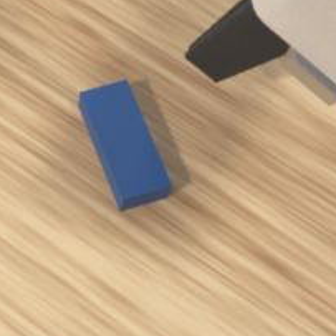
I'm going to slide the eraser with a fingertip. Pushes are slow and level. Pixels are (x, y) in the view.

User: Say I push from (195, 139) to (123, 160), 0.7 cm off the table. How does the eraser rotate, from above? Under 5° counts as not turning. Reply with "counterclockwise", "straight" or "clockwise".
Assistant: clockwise
